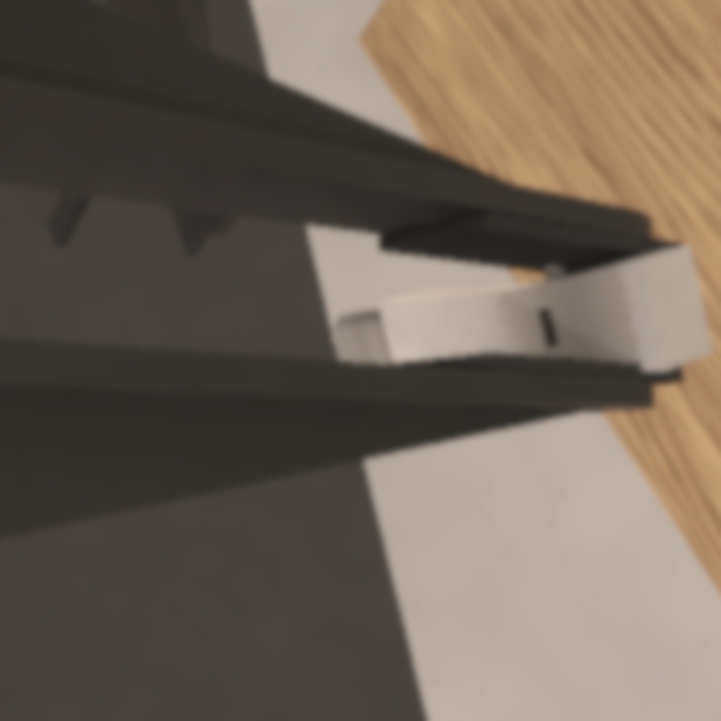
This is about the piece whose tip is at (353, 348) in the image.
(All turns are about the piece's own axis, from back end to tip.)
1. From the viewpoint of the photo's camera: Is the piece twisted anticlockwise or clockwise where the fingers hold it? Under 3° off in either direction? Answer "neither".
anticlockwise

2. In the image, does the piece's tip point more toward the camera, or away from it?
away

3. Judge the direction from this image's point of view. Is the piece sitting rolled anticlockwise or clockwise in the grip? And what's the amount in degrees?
17° anticlockwise

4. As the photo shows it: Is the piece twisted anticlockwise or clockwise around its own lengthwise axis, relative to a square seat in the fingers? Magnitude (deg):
17° anticlockwise
